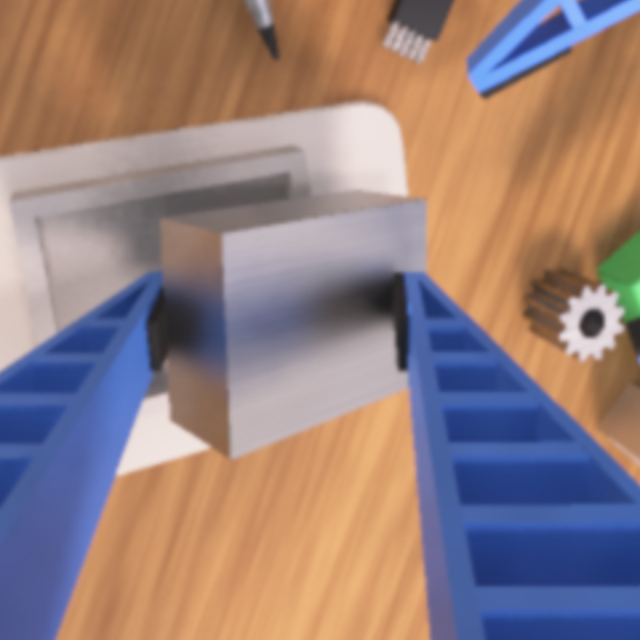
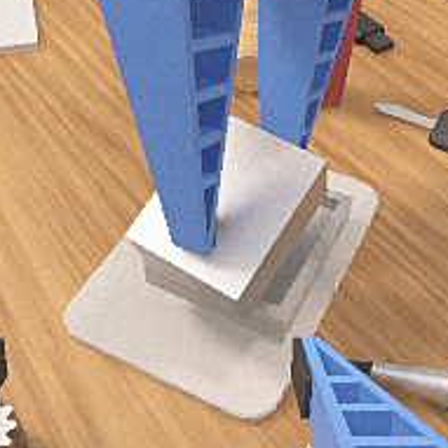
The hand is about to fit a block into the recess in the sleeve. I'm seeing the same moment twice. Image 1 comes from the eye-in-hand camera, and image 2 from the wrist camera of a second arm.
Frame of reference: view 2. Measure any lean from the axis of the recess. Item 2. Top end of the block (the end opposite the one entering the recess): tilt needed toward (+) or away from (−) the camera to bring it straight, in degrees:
-19.7°
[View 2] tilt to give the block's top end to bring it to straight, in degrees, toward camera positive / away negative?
-19.7°
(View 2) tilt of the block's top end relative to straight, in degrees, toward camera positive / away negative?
+19.7°
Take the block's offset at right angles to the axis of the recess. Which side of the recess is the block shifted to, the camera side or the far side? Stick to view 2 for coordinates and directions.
The camera side, 15 mm.
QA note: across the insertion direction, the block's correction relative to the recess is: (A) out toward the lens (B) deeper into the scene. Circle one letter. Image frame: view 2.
B
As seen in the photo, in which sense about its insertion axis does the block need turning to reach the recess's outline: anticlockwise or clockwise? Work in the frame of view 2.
anticlockwise
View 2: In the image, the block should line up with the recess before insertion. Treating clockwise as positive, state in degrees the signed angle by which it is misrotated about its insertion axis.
+7.0°
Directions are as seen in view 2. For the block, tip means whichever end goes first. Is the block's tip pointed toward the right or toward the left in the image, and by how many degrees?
Toward the right, 8.9°
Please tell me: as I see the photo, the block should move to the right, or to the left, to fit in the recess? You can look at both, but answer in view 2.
To the right
